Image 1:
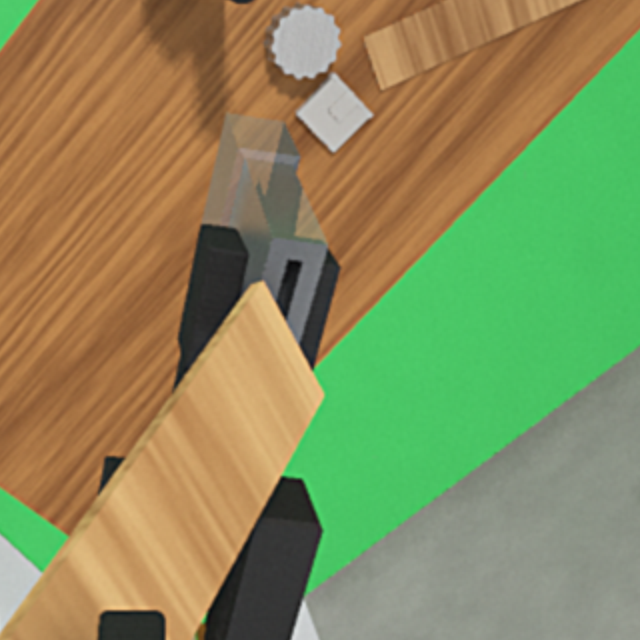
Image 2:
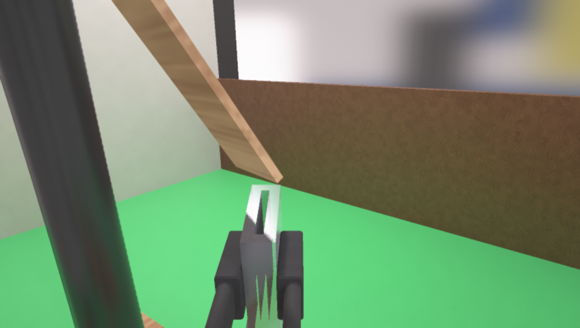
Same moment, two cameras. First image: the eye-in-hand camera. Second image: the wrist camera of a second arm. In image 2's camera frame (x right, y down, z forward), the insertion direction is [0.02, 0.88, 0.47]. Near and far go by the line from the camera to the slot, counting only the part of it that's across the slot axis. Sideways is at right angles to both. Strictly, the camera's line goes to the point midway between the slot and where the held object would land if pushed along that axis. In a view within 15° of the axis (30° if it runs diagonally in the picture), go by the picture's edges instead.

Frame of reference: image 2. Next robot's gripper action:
Tilt the held tile's tail end 27.0° to the right and 5.7° further from the camera, pivoting on its leading end. Roll it 41.8° clockwise, as seen from its tail end. Move the held tile 0.6 mm to the right and 2.8 mm nearer to the camera. Then push it straight in.
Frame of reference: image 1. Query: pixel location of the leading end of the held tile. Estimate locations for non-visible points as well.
(288, 340)
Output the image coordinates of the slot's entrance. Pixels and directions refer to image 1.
(278, 319)
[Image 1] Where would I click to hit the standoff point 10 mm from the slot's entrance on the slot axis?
(287, 347)
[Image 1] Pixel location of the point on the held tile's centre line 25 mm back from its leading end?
(237, 421)
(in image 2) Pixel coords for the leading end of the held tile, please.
(258, 171)
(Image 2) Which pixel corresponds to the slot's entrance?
(262, 210)
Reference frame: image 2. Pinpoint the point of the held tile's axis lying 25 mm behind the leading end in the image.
(212, 107)
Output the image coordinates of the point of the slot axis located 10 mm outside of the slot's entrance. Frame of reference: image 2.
(260, 183)
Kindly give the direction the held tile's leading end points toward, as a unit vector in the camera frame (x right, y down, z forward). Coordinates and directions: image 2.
[0.46, 0.71, 0.53]
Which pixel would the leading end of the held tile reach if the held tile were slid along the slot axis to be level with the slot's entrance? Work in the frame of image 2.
(260, 205)
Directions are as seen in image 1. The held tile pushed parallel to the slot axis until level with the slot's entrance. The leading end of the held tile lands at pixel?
(277, 305)
